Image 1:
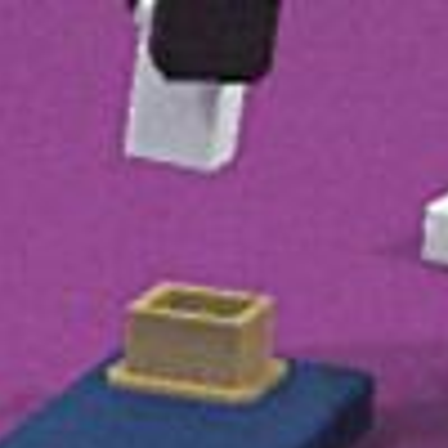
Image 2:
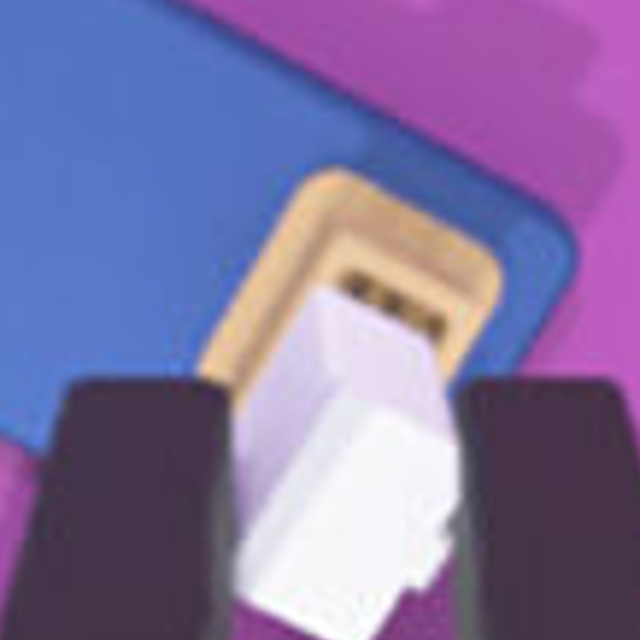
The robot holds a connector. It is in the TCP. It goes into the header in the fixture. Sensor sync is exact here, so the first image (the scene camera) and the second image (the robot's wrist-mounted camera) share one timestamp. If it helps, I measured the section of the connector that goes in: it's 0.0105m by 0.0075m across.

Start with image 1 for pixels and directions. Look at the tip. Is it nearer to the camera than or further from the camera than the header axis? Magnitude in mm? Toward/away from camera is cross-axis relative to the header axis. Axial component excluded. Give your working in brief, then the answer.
Image 1: tip at (178, 157), header at (201, 303)
Image 2: tip at (329, 390), header at (357, 365)
Let g be the gap along the axis, d the offset away from image 1's camera, and s the offset to the right in image 1
s ≈ -3.7 mm
In image 1 it looks 16.3 mm out along the axis: 0.95 g + 0.31 d = 16.3
In image 2 it looks -1.8 mm across the axis (right is positive): 0.93 d - 0.38 s = -1.8
Solving: g = 18.3 mm, d = -3.4 mm
Answer: 3.4 mm nearer
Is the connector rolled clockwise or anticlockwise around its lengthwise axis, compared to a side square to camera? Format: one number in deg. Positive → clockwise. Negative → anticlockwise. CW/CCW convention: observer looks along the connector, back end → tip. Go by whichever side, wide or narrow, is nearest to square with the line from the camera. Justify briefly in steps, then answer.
Across its tip, its midline runs from (134, 148) to (222, 165)
Square to the camera, that would run from (131, 152) to (225, 162)
So it's rolled about 19° clockwise
Answer: 19
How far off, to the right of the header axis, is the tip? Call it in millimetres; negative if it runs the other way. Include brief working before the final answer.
Tip at (178, 157), header at (201, 303)
Gap along the axis ≈ 18.3 mm
Pushed straight in, it lands at (168, 312)
Its miss has a component of 32.5 px to the left
Scale that way ≈ 8.87 px/mm
Offset = 32.5 / 8.87 = 3.7 mm
Answer: -3.7
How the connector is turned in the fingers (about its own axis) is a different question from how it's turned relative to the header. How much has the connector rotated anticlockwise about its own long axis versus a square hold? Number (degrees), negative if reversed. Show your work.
Across its tip, its midline runs from (134, 148) to (222, 165)
Square in the fingers, that would run from (131, 155) to (224, 159)
So it's rolled about 30° clockwise
Answer: -30
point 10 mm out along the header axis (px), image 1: (207, 219)
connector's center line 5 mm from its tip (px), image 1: (184, 114)
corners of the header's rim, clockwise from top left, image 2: (346, 261), (456, 321), (368, 465), (260, 408)
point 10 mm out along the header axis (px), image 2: (369, 414)
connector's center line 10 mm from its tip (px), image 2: (340, 463)
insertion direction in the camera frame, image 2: [-0.06, -0.30, 0.95]
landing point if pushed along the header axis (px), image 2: (312, 301)
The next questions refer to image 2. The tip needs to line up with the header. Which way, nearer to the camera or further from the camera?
further
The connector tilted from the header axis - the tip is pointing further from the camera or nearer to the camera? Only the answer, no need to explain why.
nearer
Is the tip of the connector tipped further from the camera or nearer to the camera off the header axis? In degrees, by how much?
5° nearer
